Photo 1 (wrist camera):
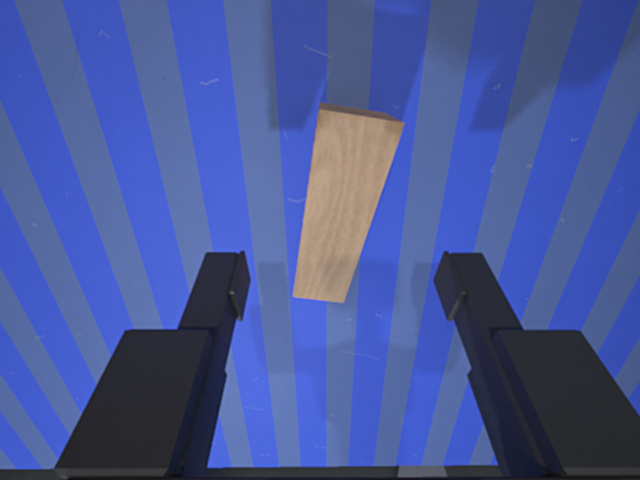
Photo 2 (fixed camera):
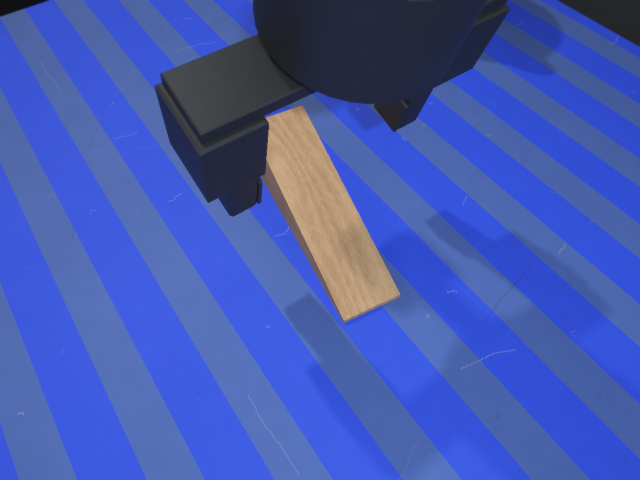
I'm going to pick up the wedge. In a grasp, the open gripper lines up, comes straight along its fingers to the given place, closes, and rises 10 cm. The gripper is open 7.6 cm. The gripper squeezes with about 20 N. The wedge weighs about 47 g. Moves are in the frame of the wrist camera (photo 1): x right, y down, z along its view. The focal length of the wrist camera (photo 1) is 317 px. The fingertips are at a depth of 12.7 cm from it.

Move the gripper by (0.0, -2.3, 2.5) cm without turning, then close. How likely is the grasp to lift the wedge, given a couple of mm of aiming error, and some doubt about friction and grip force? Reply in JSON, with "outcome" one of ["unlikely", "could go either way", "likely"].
{"outcome": "unlikely"}

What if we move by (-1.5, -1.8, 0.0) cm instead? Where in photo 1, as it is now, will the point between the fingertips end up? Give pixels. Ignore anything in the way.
(306, 221)

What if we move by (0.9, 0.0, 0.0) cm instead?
(364, 265)

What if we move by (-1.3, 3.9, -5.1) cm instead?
(305, 445)

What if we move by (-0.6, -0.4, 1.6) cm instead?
(327, 253)

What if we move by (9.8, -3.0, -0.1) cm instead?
(590, 189)

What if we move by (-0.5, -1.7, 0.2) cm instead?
(329, 222)

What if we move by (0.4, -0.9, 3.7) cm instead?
(346, 241)

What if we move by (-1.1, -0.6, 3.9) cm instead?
(316, 248)
